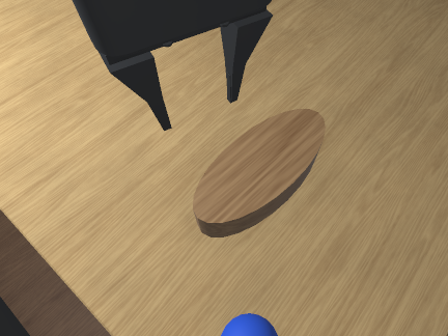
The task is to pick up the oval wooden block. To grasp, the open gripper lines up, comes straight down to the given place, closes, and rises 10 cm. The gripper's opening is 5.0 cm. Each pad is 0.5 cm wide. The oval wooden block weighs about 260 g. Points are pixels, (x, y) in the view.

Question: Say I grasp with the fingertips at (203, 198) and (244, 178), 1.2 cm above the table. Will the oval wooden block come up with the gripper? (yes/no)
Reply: no
